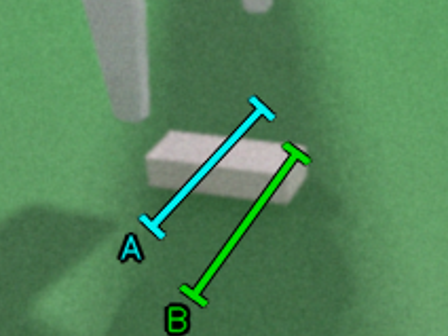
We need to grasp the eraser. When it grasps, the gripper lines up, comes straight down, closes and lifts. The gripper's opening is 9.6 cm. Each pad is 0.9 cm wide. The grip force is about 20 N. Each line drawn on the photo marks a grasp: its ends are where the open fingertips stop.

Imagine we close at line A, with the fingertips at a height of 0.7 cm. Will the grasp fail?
No
